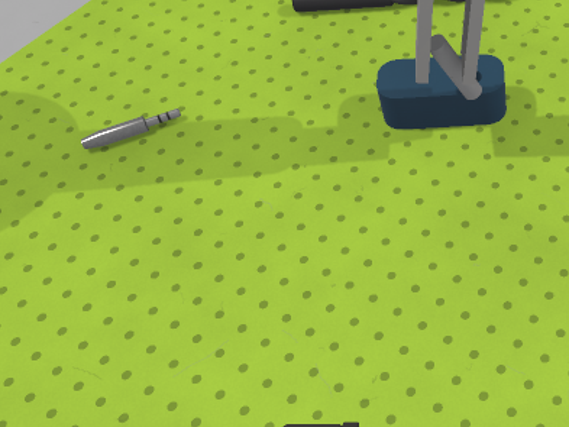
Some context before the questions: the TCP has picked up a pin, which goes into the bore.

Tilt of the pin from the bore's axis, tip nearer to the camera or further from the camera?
further

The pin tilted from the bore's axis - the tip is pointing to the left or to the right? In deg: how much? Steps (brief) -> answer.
Tip at (473, 92)
30 mm back along its center line: (439, 47)
If it were straight, that would be at (467, 35)
The difference has a component of 29.2 px to the left
At about 2.71 px/mm, that's 29.2 / 2.71 = 10.8 mm
Its back end leans asin(10.8 / 30) = 21° that way, so its tip points to the right
=> 21° right

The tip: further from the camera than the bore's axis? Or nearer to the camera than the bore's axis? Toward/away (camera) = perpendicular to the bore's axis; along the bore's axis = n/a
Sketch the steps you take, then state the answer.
Tip at (473, 92), bore at (472, 76)
Gap along the axis ≈ 1.6 mm
Pushed straight in, it lands at (473, 94)
Its miss has a component of 17.9 px nearer to the camera
Scale that way ≈ 1.76 px/mm
Offset = 17.9 / 1.76 = 10.2 mm
=> nearer

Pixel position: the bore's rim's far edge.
(471, 70)

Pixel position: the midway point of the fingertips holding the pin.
(444, 67)

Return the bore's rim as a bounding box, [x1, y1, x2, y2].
[462, 70, 481, 83]

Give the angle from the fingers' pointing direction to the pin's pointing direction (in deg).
31

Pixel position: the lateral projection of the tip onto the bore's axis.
(471, 74)
